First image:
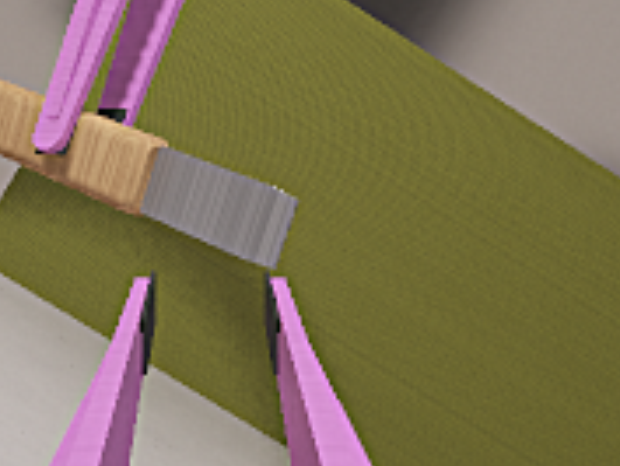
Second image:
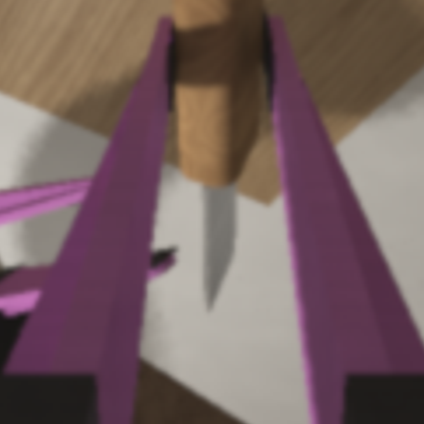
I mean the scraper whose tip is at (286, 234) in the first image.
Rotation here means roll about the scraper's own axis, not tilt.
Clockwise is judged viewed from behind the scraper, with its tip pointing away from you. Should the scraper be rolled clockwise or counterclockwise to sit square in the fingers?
counterclockwise
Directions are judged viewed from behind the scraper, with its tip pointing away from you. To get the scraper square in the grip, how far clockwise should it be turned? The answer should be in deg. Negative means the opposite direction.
-20
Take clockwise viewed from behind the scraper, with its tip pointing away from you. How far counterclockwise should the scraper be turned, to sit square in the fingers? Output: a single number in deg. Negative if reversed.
20
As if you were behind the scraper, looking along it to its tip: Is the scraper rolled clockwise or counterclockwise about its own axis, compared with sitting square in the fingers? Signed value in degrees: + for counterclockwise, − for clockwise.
-20
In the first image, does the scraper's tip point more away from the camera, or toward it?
toward
